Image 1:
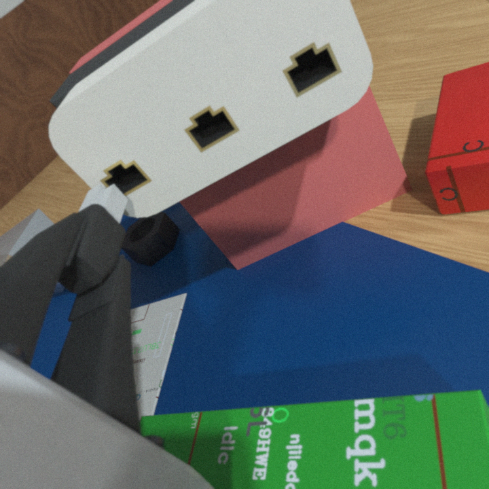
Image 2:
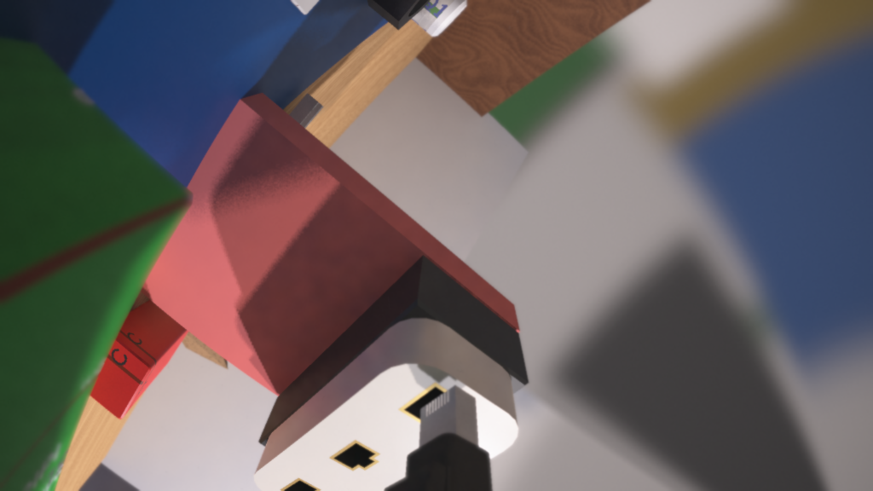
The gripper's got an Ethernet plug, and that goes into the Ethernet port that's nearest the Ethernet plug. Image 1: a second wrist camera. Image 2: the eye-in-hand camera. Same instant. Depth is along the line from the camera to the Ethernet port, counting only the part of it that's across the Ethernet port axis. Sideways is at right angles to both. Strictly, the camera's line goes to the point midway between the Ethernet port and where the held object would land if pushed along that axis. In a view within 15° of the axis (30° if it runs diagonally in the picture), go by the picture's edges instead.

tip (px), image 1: (106,199)
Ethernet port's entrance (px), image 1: (126,180)
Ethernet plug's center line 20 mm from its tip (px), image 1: (91,237)
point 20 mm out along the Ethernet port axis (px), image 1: (114,218)
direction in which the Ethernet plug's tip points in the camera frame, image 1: [-0.04, -0.61, 0.79]
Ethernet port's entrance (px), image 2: (429,405)
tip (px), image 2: (448,402)
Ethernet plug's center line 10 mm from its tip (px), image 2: (448,436)
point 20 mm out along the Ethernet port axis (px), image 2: (425,469)
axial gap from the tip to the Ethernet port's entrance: 4.5 mm
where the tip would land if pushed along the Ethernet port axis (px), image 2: (448,389)
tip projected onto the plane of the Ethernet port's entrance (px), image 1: (109,191)

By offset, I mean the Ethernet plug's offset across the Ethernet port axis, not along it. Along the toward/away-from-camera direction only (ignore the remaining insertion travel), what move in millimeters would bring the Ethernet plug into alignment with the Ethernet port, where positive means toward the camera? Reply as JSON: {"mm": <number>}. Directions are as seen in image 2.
{"mm": -5.8}

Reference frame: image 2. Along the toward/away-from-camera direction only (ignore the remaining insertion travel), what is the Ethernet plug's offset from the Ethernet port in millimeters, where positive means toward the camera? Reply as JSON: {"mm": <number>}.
{"mm": 5.8}
